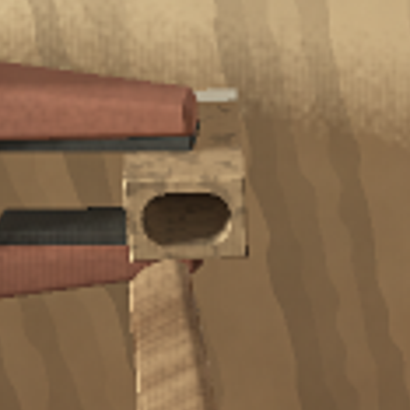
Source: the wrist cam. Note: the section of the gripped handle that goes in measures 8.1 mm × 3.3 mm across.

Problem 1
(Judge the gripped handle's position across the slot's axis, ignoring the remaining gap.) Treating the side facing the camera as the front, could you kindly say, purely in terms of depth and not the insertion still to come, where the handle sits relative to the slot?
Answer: In front of it
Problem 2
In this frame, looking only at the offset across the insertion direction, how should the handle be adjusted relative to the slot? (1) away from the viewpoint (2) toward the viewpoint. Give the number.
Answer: 1
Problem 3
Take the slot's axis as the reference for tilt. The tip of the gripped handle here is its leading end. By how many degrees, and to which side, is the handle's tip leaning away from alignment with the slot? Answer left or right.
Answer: 3 degrees, left
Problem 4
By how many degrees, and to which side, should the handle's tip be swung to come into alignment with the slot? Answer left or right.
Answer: 3 degrees, right
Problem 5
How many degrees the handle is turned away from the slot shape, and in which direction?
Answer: 22° counterclockwise
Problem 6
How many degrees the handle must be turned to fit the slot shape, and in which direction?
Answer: 22° clockwise
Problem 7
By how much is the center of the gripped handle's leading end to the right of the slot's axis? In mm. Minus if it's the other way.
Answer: -3.8
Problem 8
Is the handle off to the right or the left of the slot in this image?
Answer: The left
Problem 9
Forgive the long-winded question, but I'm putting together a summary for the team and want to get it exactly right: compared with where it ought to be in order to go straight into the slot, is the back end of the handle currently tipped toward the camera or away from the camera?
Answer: Toward
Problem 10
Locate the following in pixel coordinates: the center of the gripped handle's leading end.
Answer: (157, 270)
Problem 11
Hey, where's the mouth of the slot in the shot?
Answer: (186, 220)
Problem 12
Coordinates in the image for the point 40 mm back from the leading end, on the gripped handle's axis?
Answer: (175, 393)
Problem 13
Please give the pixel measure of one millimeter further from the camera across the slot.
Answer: 6.6
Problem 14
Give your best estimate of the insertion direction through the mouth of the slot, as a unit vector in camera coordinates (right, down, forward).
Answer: [-0.12, -0.55, 0.83]
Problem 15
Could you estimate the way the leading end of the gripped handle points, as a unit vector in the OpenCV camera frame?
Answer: [-0.18, -0.48, 0.86]
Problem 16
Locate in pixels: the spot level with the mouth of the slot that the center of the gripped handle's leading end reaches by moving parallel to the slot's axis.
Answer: (160, 198)
